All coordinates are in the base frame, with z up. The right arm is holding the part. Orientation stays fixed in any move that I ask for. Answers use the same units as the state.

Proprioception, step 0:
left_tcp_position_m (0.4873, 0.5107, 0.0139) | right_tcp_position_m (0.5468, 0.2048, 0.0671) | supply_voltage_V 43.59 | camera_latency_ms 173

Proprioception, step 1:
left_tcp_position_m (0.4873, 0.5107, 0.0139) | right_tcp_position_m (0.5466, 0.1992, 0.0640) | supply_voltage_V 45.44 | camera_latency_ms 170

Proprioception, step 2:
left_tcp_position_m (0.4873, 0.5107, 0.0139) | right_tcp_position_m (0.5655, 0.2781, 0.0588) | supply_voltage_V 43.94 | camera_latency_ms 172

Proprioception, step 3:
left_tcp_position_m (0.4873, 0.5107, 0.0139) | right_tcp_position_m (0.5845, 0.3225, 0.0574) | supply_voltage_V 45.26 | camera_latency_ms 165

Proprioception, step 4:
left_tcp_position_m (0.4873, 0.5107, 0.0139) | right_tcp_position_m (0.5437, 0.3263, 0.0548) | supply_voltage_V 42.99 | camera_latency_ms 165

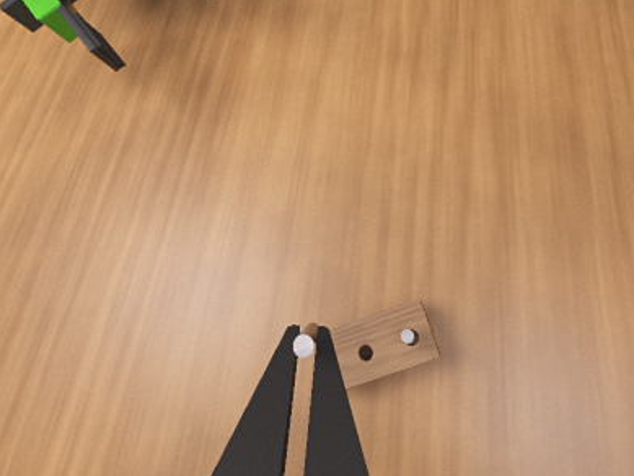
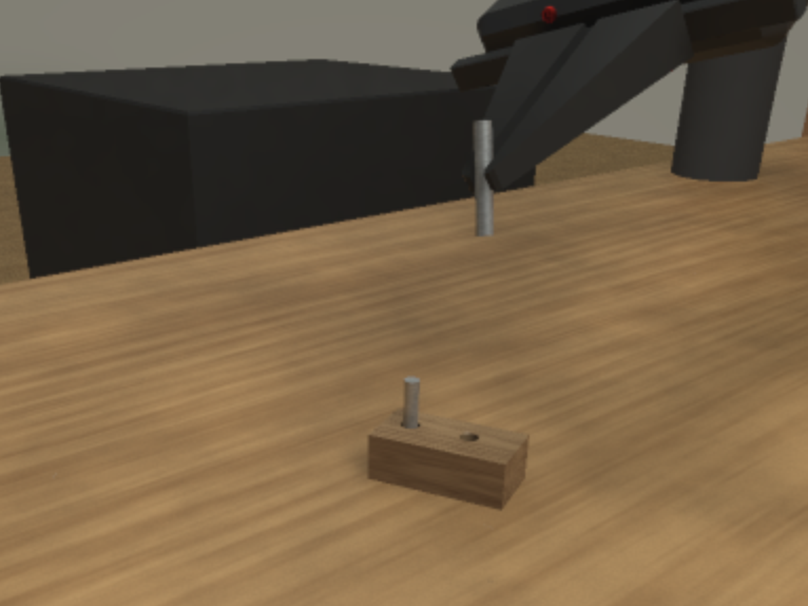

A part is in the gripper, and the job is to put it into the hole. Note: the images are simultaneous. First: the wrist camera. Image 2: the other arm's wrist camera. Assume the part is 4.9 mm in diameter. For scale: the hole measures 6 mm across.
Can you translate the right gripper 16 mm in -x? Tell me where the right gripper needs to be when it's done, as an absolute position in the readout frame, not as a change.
(0.5277, 0.3263, 0.0548)
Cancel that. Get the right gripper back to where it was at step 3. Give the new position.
(0.5845, 0.3225, 0.0574)
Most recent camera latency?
165 ms
